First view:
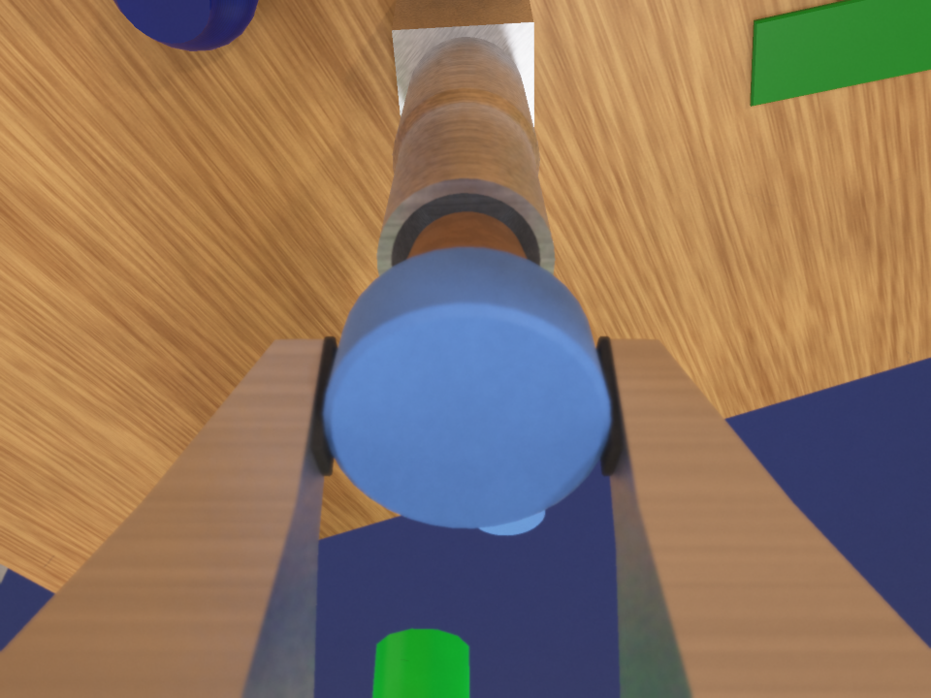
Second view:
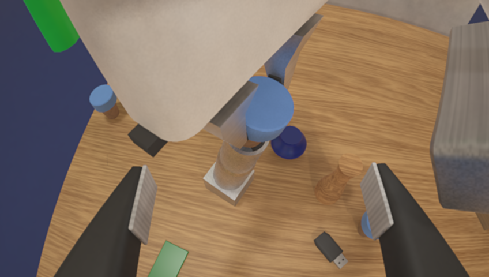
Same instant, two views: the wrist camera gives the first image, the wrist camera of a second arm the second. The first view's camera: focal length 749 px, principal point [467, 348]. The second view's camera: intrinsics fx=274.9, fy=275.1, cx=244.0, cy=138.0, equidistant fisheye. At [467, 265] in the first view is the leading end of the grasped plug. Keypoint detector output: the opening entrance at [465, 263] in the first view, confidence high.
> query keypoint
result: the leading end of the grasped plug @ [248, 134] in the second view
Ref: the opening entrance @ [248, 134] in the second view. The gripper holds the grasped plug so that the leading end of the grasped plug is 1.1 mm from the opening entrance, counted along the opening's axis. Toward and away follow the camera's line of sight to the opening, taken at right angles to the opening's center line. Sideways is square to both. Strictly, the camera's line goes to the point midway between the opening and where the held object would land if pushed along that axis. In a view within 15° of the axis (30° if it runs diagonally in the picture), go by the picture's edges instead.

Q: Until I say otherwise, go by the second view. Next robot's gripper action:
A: It's lined up and straight, so push it straight in.
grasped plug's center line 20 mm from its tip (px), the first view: [467, 329]
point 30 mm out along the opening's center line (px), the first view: [465, 366]
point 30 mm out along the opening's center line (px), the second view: [258, 113]
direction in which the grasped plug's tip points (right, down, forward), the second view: [-0.17, 0.38, 0.91]
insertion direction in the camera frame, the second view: [-0.17, 0.38, 0.91]
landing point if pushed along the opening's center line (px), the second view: [248, 134]
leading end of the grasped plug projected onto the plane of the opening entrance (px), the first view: [467, 262]

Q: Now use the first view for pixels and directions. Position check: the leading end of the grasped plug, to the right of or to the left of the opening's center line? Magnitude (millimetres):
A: 0.2 mm right
